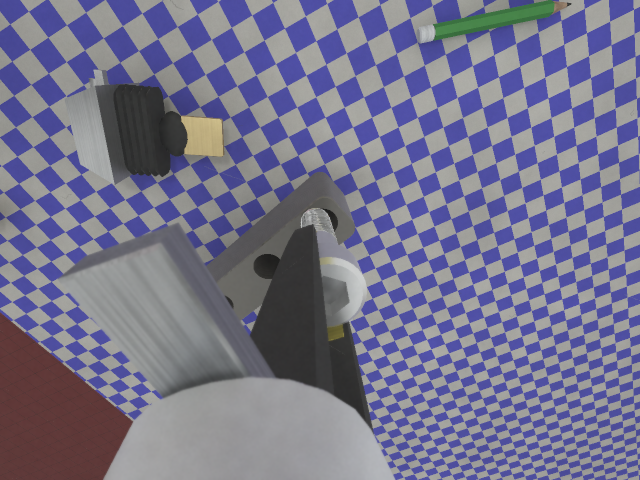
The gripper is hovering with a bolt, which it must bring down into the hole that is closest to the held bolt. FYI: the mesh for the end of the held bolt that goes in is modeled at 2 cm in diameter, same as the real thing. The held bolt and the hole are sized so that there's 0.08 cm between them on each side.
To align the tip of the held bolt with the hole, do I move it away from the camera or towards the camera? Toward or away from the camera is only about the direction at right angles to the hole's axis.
away
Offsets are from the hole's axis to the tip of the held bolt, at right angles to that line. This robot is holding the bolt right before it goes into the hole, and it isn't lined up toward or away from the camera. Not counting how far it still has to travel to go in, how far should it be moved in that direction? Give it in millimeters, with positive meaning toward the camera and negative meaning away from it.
-4.5 mm
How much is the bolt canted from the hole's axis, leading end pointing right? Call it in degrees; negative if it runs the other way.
-1
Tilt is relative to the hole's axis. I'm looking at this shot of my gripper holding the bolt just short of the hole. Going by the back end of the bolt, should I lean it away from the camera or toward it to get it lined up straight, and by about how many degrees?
Away from the camera, 7°
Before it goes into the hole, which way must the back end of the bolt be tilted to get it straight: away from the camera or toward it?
The back end must be tilted 7° away from the camera.
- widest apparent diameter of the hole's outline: 31 px
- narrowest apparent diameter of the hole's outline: 28 px
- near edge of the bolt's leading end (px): (313, 208)
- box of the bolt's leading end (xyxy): [302, 208, 329, 234]
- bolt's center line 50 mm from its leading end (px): (320, 249)
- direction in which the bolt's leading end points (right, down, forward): [-0.06, -0.34, 0.94]
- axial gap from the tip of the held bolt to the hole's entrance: 6.3 mm
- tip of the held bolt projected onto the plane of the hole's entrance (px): (315, 218)
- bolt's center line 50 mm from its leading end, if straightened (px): (319, 259)
